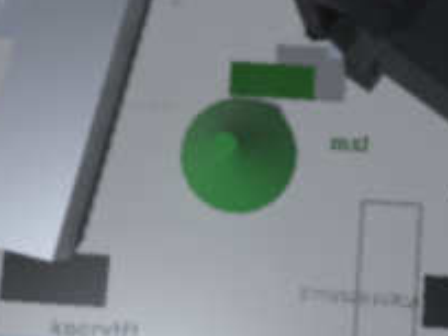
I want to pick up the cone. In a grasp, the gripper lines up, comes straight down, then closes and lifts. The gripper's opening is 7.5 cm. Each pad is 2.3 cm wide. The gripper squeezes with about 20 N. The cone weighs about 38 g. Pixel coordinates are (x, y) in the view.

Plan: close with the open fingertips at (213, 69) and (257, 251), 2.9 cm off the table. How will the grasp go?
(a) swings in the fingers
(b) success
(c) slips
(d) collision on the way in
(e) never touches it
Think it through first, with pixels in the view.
Way in: clear.
The fingers overlap it by 2.4 cm from their tips.
Width at the pads: 2.7 cm
Once gripped, the pads press on it about 20° from head-on.
Weight: about 38 g
Center of mass: (234, 152), 0.0 cm horizontally from the middle of where it's gripped
The pads can hold that.
Answer: b
